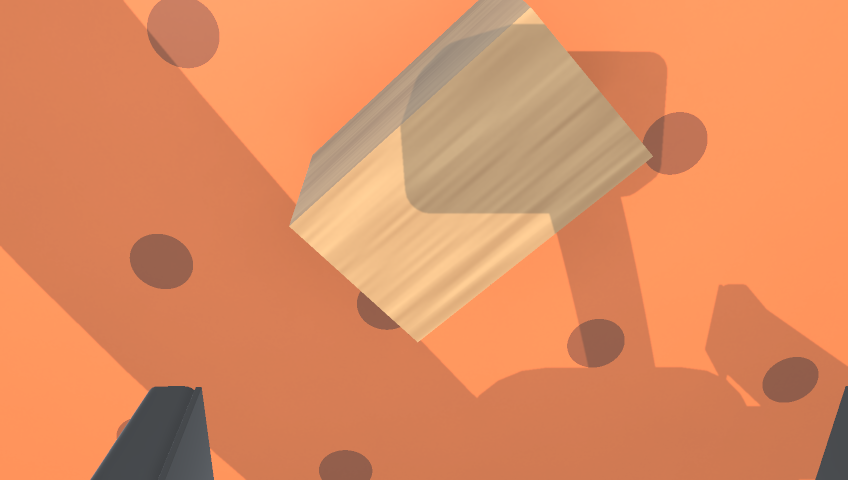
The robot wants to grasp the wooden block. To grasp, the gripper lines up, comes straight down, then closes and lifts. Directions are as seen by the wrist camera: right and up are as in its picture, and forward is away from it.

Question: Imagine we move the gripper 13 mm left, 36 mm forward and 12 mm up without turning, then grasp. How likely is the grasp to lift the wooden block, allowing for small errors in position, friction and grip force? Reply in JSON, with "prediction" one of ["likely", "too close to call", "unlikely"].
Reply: {"prediction": "unlikely"}
